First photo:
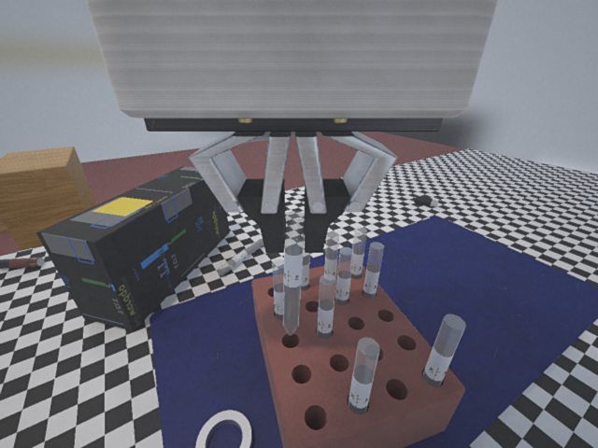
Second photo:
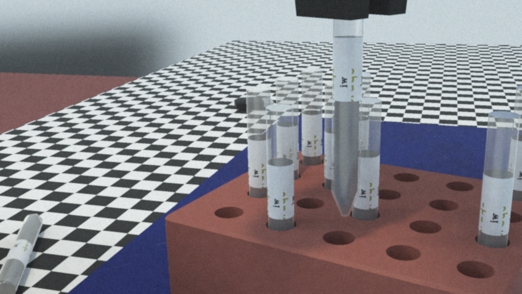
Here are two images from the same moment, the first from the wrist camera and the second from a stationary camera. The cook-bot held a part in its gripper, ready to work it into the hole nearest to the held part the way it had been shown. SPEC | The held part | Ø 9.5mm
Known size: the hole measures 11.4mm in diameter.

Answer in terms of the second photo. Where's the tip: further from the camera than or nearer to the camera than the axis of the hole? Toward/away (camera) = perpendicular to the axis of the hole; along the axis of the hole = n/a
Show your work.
The second photo: tip at [345, 215], hole at [338, 237]
The first photo: tip at [290, 334], hole at [290, 340]
Let g be the gap along the axis, d the offset away from the second photo's camera, and s the offset to the right in the second photo
s ≈ 2.0 mm
In the second photo it looks 7.6 mm out along the axis: 0.9 g + 0.43 d = 7.6
In the first photo it looks -0.1 mm across the axis (right is positive): 0.78 d + 0.62 s = -0.1
Solving: g = 9.3 mm, d = -1.7 mm
=> Nearer
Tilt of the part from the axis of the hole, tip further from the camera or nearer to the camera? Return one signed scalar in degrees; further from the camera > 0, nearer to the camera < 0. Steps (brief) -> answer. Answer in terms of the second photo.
If it were straight, the part would be seen about 67° from end-on
It's seen about 70° from end-on
Its top leans 70 - 67 = 3° further from the camera, so its tip points nearer to the camera
=> -3
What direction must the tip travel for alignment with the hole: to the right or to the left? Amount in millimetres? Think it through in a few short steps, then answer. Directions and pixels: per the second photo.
Tip at [345, 215], hole at [338, 237]
Gap along the axis ≈ 9.2 mm
Pushed straight in, it lands at [344, 240]
Its miss has a component of 5.8 px to the right
Scale that way ≈ 2.89 px/mm
Offset = 5.8 / 2.89 = 2.0 mm
=> Left, 2.0 mm
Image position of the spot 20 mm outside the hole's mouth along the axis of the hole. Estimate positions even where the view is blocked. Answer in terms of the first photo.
[290, 318]
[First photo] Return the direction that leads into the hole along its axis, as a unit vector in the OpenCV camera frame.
[0.00, 0.87, 0.49]
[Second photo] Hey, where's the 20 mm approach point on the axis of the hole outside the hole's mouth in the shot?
[339, 184]
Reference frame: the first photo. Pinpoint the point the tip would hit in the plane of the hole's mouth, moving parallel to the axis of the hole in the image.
[290, 343]
